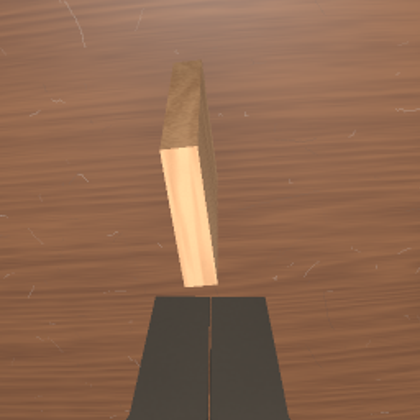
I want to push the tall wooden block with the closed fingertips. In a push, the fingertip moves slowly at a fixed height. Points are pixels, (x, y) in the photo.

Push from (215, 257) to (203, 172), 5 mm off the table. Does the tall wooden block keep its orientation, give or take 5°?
Yes
